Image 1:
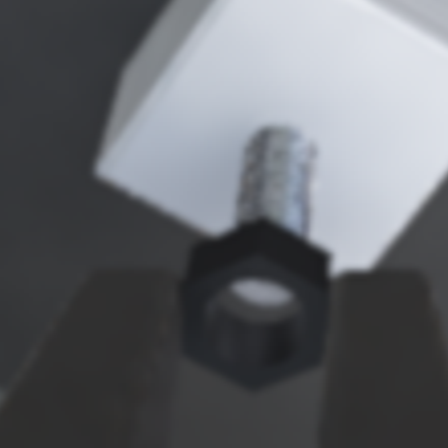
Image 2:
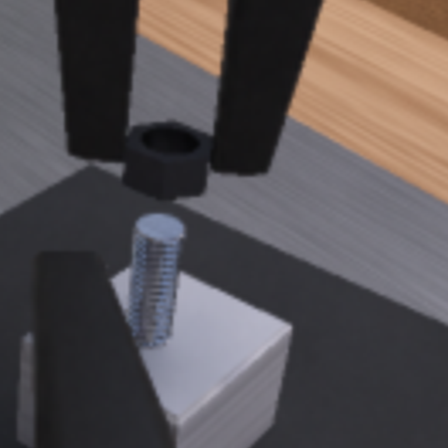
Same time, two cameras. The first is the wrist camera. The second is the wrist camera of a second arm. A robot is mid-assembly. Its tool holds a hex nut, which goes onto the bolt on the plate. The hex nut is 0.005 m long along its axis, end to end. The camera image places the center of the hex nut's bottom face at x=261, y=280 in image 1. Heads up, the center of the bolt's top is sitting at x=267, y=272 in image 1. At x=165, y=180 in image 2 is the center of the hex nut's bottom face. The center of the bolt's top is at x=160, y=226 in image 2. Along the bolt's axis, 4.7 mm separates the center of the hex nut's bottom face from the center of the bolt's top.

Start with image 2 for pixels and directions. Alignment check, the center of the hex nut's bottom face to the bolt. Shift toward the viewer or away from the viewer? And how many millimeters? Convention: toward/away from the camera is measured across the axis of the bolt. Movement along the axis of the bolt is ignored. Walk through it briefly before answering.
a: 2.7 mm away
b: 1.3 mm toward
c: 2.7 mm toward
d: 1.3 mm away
Image 2: leading end at x=165, y=180, bolt at x=160, y=226
Image 1: leading end at x=261, y=280, bolt at x=267, y=272
Let g be the gap along the axis, d the offset away from image 2's camera, and s the offset to the right in image 2
s ≈ -0.1 mm
In image 2 it looks 5.4 mm out along the axis: 0.84 g + 0.54 d = 5.4
In image 1 it looks 0.6 mm out along the axis: 0.59 g - 0.8 d - 0.08 s = 0.6
Solving: g = 4.7 mm, d = 2.7 mm
Answer: c
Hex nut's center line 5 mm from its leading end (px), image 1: x=255, y=324
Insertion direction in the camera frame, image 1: [0.00, -0.46, 0.89]
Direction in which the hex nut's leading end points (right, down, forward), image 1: [0.00, -0.43, 0.90]
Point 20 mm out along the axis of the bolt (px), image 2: x=178, y=70
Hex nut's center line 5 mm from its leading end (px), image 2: x=169, y=141
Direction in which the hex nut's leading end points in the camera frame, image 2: [-0.05, 0.92, 0.40]
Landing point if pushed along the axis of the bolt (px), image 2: x=161, y=214
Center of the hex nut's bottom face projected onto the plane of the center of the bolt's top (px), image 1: x=265, y=241

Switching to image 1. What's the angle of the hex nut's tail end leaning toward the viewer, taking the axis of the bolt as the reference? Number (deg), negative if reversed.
2

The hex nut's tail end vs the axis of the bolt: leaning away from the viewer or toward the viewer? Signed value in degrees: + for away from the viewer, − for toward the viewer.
-2
